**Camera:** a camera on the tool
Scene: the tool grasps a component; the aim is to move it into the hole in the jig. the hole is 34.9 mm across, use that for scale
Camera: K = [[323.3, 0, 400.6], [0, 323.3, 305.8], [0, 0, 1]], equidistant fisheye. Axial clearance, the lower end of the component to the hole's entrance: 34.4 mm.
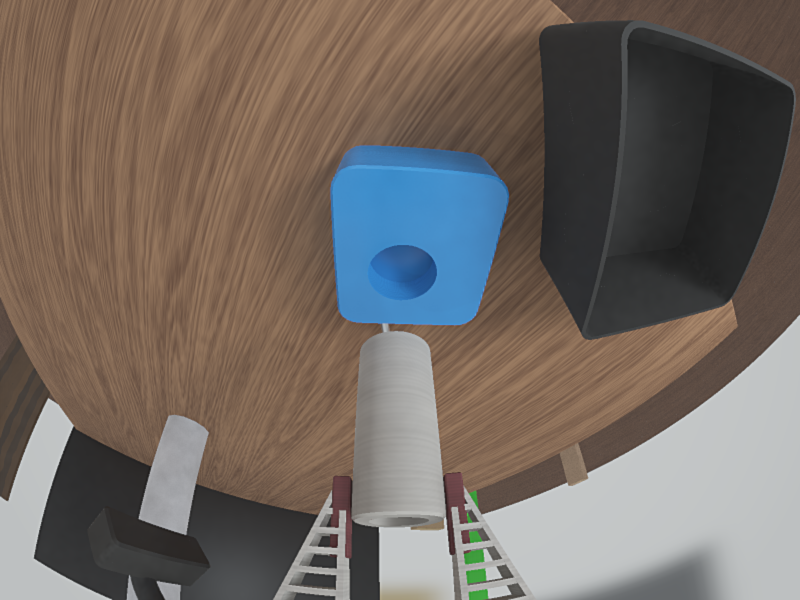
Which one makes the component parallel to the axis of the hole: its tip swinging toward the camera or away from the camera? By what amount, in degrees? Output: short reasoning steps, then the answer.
Tip at (395, 354)
50 mm back along its center line: (397, 456)
If it were straight, that would be at (397, 455)
The difference has a component of 0.2 px away from the camera
At about 0.9 px/mm, that's 0.2 / 0.9 = 0.2 mm
Its rear end leans asin(0.2 / 50) = 0° that way
Answer: 0 degrees
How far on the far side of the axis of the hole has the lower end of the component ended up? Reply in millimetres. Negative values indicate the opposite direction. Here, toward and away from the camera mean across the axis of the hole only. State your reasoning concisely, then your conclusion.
Tip at (395, 354), hole at (402, 274)
Gap along the axis ≈ 34.4 mm
Pushed straight in, it lands at (394, 305)
Its miss has a component of 30.5 px away from the camera
Scale that way ≈ 1.47 px/mm
Offset = 30.5 / 1.47 = 20.7 mm
Answer: 20.7
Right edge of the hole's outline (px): (436, 273)
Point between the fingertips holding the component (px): (397, 478)
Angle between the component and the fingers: 1 degree
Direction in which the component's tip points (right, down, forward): [-0.03, -0.68, 0.73]
